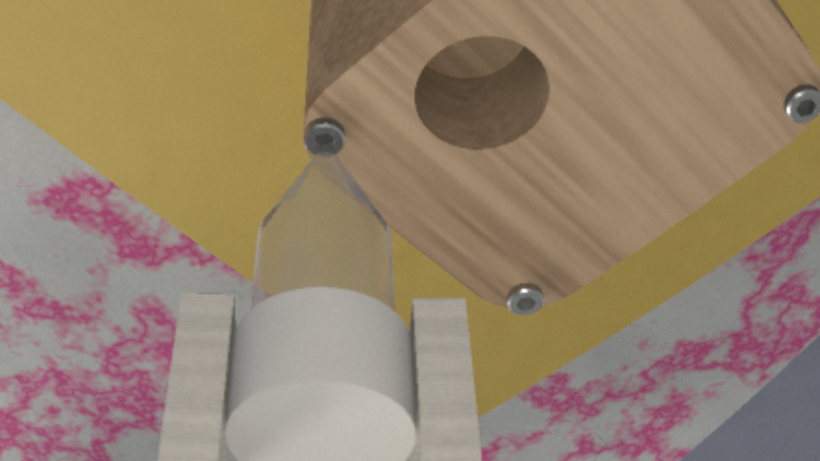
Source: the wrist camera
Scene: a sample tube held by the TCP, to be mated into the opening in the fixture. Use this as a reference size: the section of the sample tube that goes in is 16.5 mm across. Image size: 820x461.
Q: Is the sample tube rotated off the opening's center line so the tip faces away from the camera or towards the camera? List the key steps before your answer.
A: If it were straight, the sample tube would be seen about 38° from end-on
It's seen about 40° from end-on
Its rear end leans 40 - 38 = 2° away from the camera, so its tip points towards the camera
So: Towards
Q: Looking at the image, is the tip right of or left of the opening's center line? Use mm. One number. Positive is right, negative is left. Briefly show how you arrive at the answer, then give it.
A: Tip at x=326, y=164, opening at x=482, y=94
Gap along the axis ≈ 14.0 mm
Pushed straight in, it lands at x=327, y=104
Its miss has a component of 155.3 px left
Scale that way ≈ 7.01 px/mm
Offset = 155.3 / 7.01 = 22.2 mm
So: -22.2
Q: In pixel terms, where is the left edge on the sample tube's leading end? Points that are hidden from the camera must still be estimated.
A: x=310, y=165
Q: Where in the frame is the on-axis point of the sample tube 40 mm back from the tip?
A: x=321, y=408
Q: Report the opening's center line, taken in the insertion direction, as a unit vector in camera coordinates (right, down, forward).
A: [0.02, -0.56, 0.83]
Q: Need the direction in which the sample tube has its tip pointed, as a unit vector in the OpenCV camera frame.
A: [0.02, -0.60, 0.80]
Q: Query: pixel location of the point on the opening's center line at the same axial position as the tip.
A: x=493, y=153
